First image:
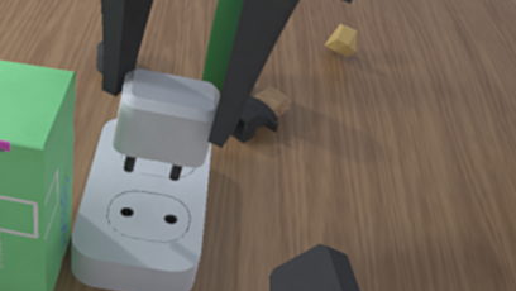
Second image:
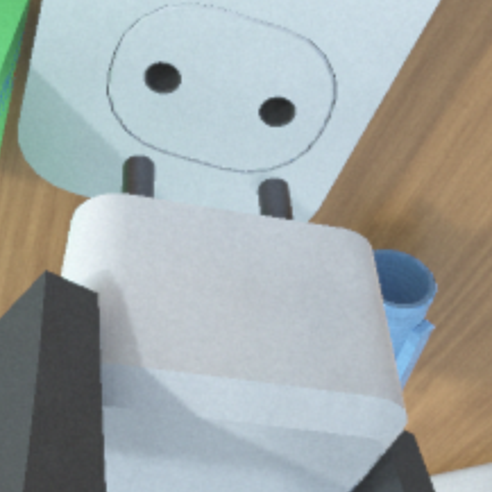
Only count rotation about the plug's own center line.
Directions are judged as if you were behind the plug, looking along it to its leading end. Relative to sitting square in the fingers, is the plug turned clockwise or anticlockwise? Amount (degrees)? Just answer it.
24 deg anticlockwise
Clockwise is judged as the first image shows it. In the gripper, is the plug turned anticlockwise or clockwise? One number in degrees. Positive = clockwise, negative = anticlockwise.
-24
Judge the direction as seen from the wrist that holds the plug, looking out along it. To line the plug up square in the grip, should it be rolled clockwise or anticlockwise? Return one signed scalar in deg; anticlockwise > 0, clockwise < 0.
-24
